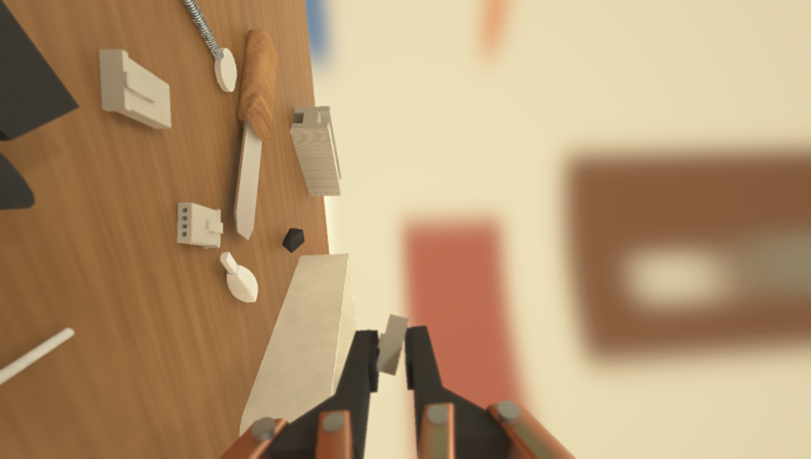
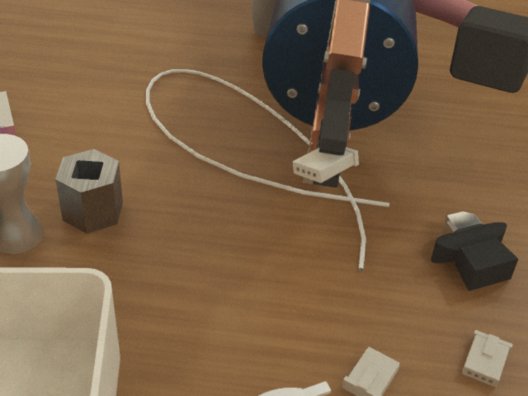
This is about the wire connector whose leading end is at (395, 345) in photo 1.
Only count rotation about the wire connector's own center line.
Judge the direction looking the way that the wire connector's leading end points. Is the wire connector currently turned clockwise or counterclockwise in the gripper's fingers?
Clockwise
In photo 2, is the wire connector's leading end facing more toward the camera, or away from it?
Toward
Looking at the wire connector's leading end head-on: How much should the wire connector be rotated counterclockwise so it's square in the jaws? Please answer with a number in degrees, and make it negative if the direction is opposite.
-18
